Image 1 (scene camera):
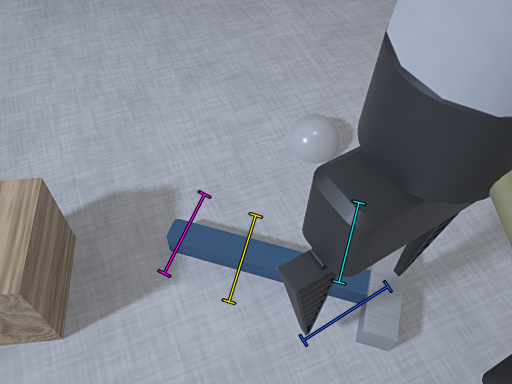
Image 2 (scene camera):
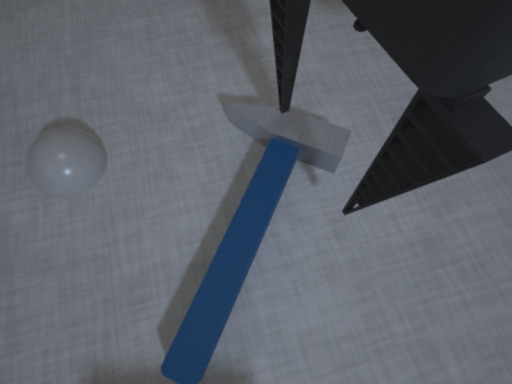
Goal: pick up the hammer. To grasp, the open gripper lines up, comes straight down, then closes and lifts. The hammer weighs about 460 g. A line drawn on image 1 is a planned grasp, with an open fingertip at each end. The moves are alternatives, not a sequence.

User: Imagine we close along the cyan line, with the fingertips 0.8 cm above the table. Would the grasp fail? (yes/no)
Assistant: yes

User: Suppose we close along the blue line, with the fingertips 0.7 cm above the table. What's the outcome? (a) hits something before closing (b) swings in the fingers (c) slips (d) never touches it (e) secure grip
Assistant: a

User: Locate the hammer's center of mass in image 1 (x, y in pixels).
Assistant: (369, 290)
